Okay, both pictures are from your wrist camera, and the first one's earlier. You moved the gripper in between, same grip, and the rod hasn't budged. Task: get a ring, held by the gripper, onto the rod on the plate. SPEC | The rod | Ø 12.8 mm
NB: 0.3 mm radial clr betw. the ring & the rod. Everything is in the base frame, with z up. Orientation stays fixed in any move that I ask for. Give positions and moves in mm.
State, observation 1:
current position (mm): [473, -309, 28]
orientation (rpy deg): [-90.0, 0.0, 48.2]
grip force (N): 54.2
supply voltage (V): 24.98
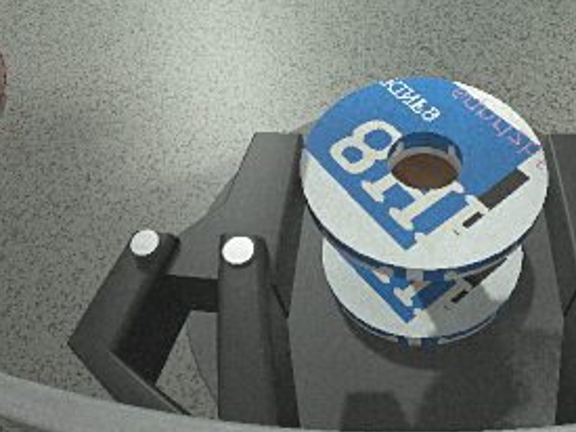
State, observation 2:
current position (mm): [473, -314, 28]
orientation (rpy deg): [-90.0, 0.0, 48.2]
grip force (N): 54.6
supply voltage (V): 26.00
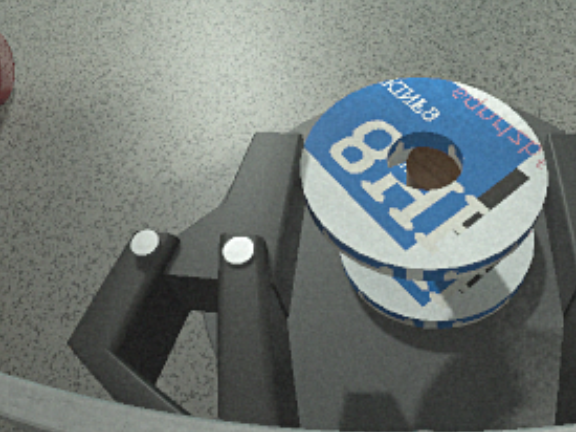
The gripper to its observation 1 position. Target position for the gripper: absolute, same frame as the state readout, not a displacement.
[473, -309, 28]
